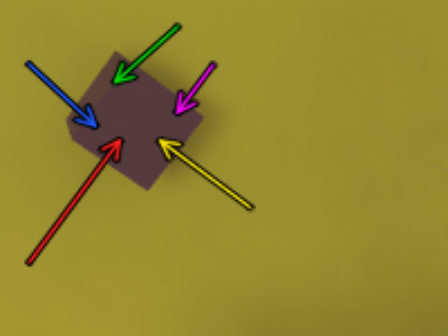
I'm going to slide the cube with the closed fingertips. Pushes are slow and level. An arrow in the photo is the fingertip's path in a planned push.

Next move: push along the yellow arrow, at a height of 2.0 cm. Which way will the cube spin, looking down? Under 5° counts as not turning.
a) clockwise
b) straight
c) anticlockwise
b
